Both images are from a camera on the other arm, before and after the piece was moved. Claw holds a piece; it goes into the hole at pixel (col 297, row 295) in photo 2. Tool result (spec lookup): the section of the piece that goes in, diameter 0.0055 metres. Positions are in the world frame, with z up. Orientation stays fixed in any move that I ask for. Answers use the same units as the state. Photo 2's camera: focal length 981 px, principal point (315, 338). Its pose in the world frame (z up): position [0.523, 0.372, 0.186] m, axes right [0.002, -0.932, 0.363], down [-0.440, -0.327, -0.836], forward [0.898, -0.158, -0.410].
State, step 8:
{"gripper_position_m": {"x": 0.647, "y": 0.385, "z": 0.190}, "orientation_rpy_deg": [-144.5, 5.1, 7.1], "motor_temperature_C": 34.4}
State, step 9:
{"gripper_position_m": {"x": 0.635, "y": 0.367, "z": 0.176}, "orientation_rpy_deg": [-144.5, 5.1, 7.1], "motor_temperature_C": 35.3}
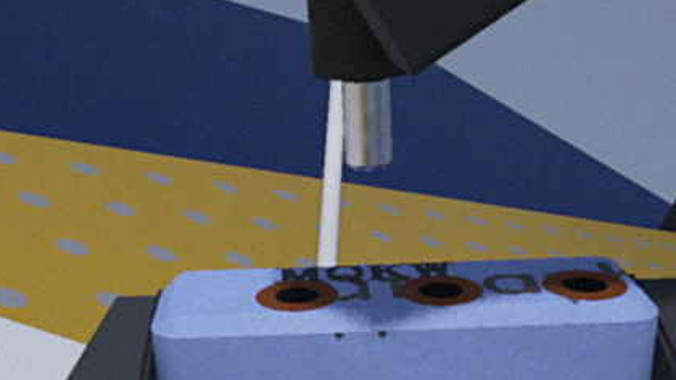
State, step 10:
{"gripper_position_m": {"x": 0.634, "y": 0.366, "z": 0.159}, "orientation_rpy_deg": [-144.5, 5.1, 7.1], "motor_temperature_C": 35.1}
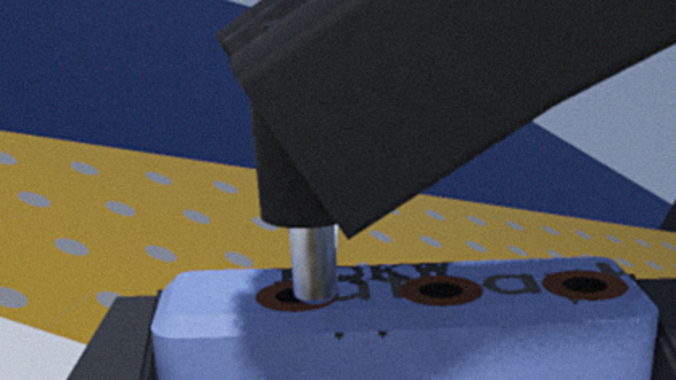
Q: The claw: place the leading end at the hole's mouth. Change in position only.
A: {"x": 0.008, "y": 0.001, "z": -0.004}
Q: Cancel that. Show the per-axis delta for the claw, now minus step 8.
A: {"x": -0.013, "y": -0.019, "z": -0.031}
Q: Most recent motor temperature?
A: 35.1 C
